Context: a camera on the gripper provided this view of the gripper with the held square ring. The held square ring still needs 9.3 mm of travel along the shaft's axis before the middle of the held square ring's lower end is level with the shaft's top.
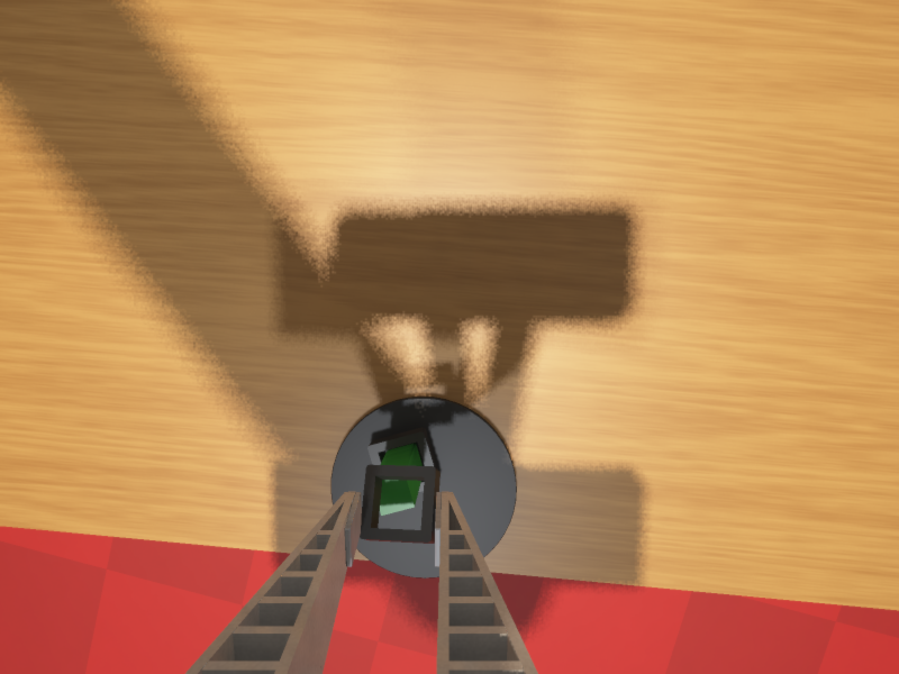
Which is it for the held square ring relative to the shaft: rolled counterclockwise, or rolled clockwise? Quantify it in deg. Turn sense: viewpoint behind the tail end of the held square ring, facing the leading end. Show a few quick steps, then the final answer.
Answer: Across its leading end, its midline runs from (401, 542) to (406, 469)
Matched to the shaft, that would run from (410, 541) to (397, 470)
So it's rolled about 16° clockwise
=> Clockwise, 16 deg
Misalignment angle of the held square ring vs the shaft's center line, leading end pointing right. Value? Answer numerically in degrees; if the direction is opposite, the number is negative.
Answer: 17
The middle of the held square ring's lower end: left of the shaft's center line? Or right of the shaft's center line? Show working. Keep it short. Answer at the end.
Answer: Leading end at (403, 505), shaft at (393, 495)
Gap along the axis ≈ 9.3 mm
Pushed straight on, it lands at (407, 494)
Its miss has a component of 13.2 px right
Scale that way ≈ 3.23 px/mm
Offset = 13.2 / 3.23 = 4.1 mm
=> Right
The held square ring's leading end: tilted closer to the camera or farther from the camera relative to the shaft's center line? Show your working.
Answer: Leading end at (403, 505)
10 mm back along its center line: (395, 501)
If it were straight, that would be at (399, 518)
The difference has a component of 13.1 px closer to the camera
At about 3.43 px/mm, that's 13.1 / 3.43 = 3.8 mm
Its tail end leans asin(3.8 / 10) = 22° that way, so its leading end points farther from the camera
=> Farther
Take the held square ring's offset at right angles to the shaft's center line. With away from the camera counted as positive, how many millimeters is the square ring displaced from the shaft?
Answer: -1.8 mm
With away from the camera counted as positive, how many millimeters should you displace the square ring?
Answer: 1.8 mm
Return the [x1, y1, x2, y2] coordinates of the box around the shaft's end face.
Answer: [371, 474, 414, 515]
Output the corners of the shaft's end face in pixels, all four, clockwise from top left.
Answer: (371, 483), (404, 474), (414, 507), (381, 515)
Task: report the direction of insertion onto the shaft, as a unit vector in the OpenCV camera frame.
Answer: [0.04, -0.11, 0.99]
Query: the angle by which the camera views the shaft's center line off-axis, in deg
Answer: 21 deg
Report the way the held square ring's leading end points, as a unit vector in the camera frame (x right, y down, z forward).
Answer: [0.19, 0.35, 0.92]
